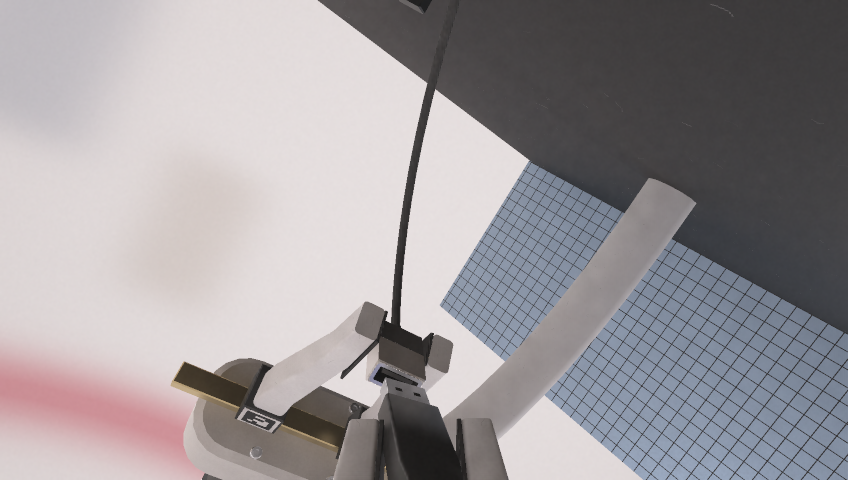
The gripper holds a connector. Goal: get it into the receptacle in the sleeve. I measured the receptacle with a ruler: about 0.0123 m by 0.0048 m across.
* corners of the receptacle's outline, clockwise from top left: (380, 365), (418, 383), (410, 395), (372, 378)
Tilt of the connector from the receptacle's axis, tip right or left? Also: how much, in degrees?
left, 6°
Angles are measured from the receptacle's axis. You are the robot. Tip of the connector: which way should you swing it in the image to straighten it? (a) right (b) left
a
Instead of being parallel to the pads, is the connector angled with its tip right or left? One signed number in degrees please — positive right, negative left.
-9
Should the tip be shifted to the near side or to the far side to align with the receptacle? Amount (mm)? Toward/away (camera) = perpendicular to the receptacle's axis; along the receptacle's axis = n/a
near side, 1.1 mm
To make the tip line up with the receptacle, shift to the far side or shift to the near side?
near side
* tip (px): (402, 389)
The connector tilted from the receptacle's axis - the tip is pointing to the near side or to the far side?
far side
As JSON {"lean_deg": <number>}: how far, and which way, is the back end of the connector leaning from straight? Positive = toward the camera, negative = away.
{"lean_deg": 10}
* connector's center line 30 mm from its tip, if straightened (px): (404, 471)
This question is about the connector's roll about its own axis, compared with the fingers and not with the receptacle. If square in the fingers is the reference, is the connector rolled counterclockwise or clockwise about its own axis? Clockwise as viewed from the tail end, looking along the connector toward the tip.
clockwise
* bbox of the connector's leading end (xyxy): [379, 376, 425, 402]
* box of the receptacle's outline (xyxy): [372, 365, 418, 395]
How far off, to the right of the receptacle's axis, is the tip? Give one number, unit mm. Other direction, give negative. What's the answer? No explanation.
1.8
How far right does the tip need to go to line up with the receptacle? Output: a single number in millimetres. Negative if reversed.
-1.8
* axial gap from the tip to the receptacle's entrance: 2.8 mm
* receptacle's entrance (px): (395, 381)
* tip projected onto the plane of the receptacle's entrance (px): (402, 384)
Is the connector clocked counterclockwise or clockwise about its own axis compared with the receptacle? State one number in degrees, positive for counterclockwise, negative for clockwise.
8
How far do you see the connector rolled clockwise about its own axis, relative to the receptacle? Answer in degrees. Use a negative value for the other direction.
-8
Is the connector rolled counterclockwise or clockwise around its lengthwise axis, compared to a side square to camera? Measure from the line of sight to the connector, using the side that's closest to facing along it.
clockwise
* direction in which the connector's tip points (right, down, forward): [-0.16, -0.18, 0.97]
